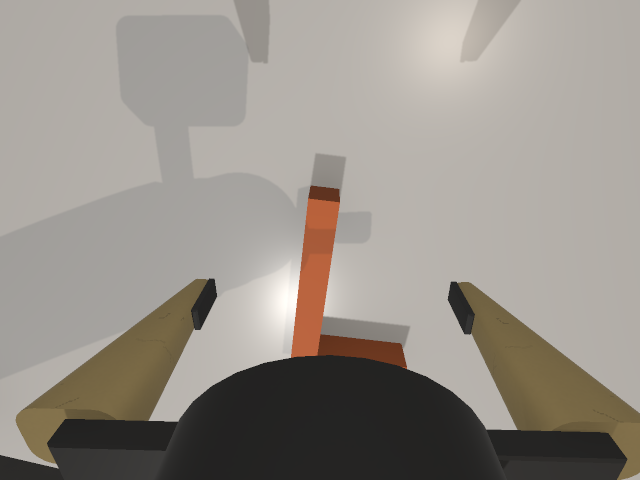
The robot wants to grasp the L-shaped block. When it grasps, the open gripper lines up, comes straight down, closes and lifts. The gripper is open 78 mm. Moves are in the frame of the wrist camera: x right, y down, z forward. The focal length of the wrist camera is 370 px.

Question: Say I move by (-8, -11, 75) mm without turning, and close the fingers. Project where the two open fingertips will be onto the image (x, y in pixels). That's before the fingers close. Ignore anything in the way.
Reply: (239, 248) and (384, 249)

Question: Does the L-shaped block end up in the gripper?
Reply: Yes
